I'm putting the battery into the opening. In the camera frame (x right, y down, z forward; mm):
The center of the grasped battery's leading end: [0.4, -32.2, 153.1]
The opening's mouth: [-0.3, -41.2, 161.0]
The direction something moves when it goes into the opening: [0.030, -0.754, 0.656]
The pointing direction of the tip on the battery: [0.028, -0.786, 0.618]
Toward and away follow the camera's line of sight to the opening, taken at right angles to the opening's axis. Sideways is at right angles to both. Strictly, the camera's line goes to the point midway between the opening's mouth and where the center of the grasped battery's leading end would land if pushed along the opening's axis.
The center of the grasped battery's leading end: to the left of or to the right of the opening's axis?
Right
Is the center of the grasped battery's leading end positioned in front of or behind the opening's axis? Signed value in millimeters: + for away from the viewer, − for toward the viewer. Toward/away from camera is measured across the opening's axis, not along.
0
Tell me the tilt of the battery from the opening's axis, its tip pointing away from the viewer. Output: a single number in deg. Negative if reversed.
-3
